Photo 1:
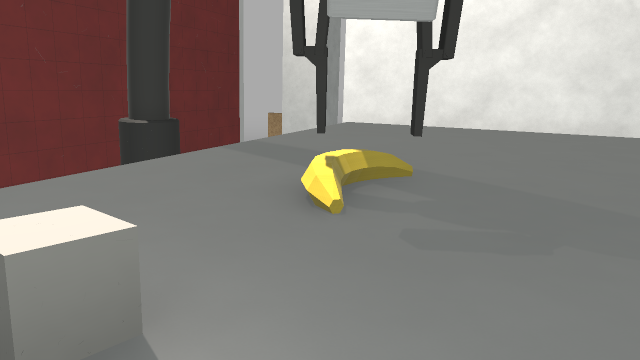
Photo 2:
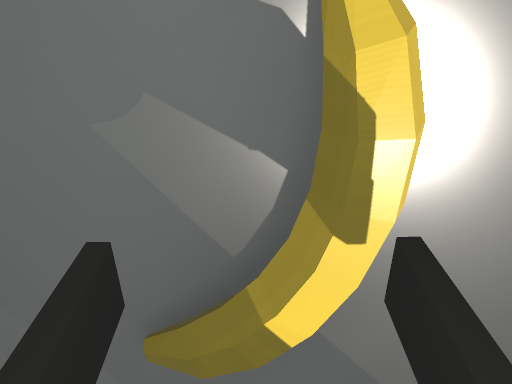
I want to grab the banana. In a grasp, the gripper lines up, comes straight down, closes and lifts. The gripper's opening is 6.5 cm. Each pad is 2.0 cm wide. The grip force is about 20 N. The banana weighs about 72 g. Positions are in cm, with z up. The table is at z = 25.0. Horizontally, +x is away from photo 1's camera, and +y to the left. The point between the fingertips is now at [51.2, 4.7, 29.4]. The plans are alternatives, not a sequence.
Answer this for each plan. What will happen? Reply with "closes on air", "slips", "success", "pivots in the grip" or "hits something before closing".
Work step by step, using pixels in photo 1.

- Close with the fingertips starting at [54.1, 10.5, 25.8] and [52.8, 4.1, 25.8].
Open fingertips: [292, 171] and [371, 176]
Their height above the table: 0.8 cm
Way in: clear.
The fingers overlap it by 1.8 cm from their tips.
Width at the pads: 3.5 cm
Once gripped, the pads press on it about 5° from head-on.
Weight: about 72 g
Center of mass: [345, 171], 0.9 cm horizontally from the middle of where it's gripped
The pads can hold that.
Answer: success

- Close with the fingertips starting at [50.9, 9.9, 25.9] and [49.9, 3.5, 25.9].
Open fingertips: [297, 178] and [383, 183]
Their height above the table: 0.9 cm
Way in: clear.
The fingers overlap it by 1.7 cm from their tips.
Width at the pads: 3.1 cm
Once gripped, the pads press on it head-on.
Weight: about 72 g
Center of mass: [345, 171], 2.5 cm horizontally from the middle of where it's gripped
The pads can hold that.
Answer: success

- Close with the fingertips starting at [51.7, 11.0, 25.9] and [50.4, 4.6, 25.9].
Open fingertips: [283, 176] and [367, 181]
Their height above the table: 0.9 cm
Way in: clear.
The fingers overlap it by 1.7 cm from their tips.
Width at the pads: 3.1 cm
Once gripped, the pads press on it about 5° from head-on.
Weight: about 72 g
Center of mass: [345, 171], 2.3 cm horizontally from the middle of where it's gripped
The pads can hold that.
Answer: success

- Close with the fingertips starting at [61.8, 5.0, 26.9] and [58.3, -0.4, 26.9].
Open fingertips: [352, 148] and [415, 155]
Their height above the table: 1.9 cm
Way in: clear.
Between the pads: nothing. They close 0.3 cm short of it.
Answer: closes on air

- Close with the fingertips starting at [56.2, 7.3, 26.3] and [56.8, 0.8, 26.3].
Open fingertips: [330, 162] and [404, 163]
Their height above the table: 1.3 cm
Way in: a finger hits the banana at [331, 162].
Answer: hits something before closing

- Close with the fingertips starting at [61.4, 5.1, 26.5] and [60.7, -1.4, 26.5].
Open fingertips: [352, 152] and [420, 155]
Their height above the table: 1.5 cm
Way in: clear.
Between the pads: nothing. They close 1.7 cm to the side of it.
Answer: closes on air

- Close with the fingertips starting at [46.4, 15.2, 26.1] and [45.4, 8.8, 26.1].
Open fingertips: [214, 185] and [311, 191]
Their height above the table: 1.1 cm
Way in: a finger hits the banana at [316, 175].
Answer: hits something before closing
